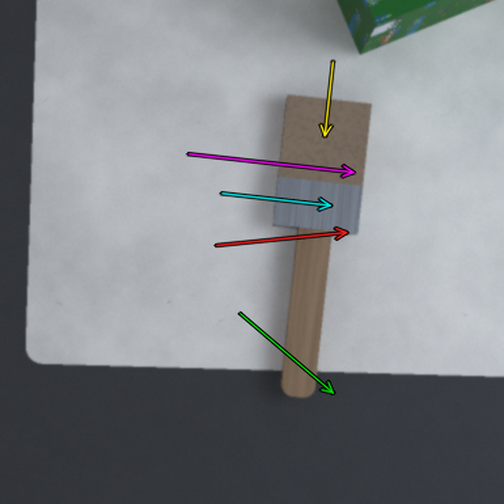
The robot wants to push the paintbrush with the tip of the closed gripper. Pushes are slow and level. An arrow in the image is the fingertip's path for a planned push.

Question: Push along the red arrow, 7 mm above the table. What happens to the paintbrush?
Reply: It slides, and turns counterclockwise by about 15° (seen from above).
